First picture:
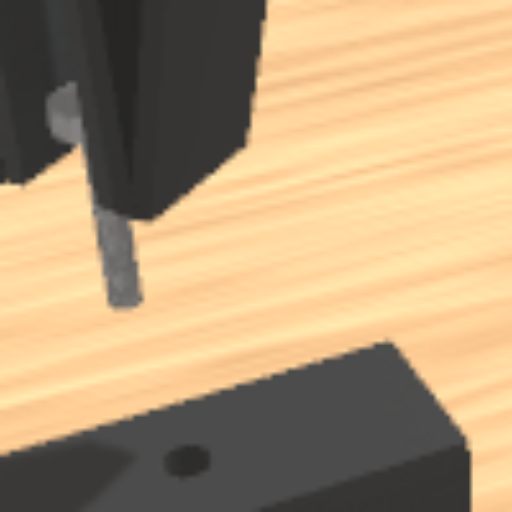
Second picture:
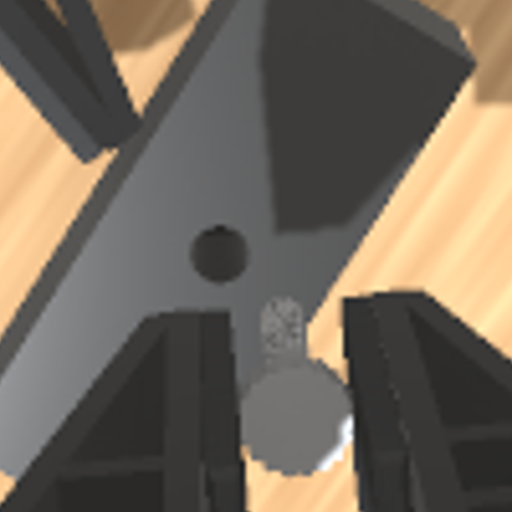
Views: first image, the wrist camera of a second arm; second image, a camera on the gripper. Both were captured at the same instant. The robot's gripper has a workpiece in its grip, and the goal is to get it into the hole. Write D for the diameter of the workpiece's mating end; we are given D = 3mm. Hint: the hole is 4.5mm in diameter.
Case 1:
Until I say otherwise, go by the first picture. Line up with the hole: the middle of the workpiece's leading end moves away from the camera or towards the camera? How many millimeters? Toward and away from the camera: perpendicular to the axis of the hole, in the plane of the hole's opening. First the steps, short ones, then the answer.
The first picture: leading end at [125, 301], hole at [187, 461]
The second picture: leading end at [282, 318], hole at [219, 254]
Let g be the gap along the axis, d the offset away from the first picture's camera, and s the offset to the right in the first picture
s ≈ -3.1 mm
In the first picture it looks 14.0 mm out along the axis: 0.78 g + 0.62 d + 0.01 s = 14.0
In the second picture it looks 4.0 mm across the axis (right is positive): 0.68 d - 0.73 s = 4.0
Solving: g = 16.0 mm, d = 2.6 mm
So: 2.6 mm towards
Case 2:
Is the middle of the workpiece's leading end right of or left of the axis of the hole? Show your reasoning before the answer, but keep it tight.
Leading end at [125, 301], hole at [187, 461]
Gap along the axis ≈ 15.9 mm
Pushed straight in, it lands at [149, 449]
Its miss has a component of 35.4 px left
Scale that way ≈ 11.53 px/mm
Offset = 35.4 / 11.53 = 3.1 mm
So: left
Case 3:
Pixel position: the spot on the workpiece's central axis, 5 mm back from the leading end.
[117, 251]
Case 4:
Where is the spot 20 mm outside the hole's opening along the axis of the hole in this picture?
[159, 271]
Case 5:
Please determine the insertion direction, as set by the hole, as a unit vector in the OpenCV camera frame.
[0.02, 0.83, 0.55]
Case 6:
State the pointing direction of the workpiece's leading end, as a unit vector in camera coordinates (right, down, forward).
[0.02, 0.83, 0.55]
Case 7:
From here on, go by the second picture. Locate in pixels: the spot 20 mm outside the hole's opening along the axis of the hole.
[225, 345]
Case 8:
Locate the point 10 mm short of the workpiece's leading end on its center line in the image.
[289, 369]
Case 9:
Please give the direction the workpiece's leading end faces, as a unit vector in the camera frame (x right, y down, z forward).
[-0.01, -0.20, 0.98]
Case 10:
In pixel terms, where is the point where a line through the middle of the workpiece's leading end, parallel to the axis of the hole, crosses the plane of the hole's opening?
[273, 249]
